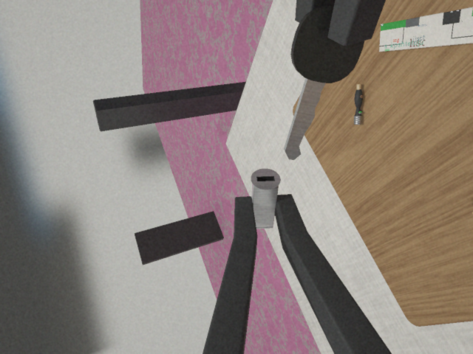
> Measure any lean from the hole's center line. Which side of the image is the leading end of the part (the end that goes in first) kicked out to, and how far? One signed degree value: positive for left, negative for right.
9°

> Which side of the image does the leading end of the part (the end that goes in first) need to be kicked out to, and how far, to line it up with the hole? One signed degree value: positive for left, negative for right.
-9°

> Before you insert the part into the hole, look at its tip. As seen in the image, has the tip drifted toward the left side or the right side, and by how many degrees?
The left side, 9 degrees

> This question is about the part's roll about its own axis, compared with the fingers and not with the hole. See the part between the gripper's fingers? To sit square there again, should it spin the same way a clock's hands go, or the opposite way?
It should spin the opposite way to a clock's hands, by 28°.

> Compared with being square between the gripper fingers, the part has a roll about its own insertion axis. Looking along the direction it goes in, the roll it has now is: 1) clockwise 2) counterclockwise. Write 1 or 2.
1

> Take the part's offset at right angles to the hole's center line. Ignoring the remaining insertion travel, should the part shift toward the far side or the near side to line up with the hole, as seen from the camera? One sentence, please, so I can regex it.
It should shift toward the far side.

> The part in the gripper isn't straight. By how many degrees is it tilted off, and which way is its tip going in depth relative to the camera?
18°, tip toward the camera

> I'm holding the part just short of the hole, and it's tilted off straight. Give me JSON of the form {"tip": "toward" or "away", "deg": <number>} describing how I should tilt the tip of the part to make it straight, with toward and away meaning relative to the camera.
{"tip": "away", "deg": 18}

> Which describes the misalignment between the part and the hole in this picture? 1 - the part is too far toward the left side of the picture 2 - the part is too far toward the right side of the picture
2
